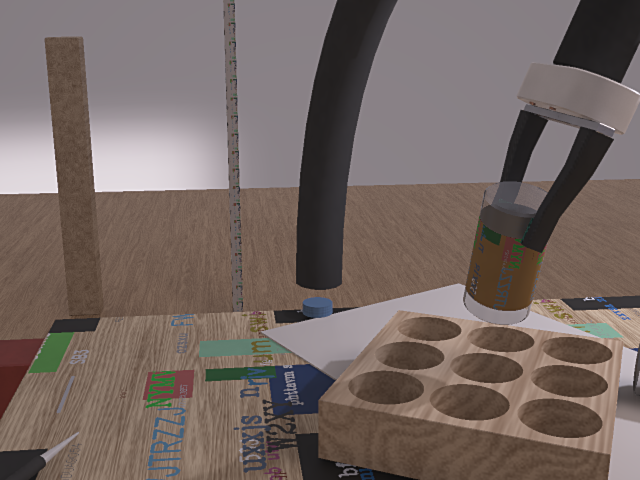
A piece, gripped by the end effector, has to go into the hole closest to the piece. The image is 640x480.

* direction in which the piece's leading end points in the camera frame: [-0.07, 0.85, 0.53]
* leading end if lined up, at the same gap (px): (489, 307)
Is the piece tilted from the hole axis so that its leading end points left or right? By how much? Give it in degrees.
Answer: left, 7 degrees
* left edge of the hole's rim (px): (450, 364)
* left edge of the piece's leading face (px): (465, 300)
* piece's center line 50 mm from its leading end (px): (507, 253)
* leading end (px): (495, 306)
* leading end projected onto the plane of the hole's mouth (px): (492, 365)
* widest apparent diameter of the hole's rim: 73 px
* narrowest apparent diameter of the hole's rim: 30 px
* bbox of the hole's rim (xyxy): [450, 352, 523, 383]
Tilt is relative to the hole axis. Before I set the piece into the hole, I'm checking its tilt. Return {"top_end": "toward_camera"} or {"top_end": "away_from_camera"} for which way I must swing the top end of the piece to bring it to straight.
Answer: {"top_end": "away_from_camera"}
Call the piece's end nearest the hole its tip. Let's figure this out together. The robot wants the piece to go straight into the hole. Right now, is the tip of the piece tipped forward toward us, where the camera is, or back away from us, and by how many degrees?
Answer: Back away from us, 15 degrees.
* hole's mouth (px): (486, 367)
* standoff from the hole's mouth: 51 mm
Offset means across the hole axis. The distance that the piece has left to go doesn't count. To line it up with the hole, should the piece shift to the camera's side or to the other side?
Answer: the camera's side
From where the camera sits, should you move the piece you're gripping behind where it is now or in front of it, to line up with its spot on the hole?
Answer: In front
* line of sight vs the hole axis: 66 degrees
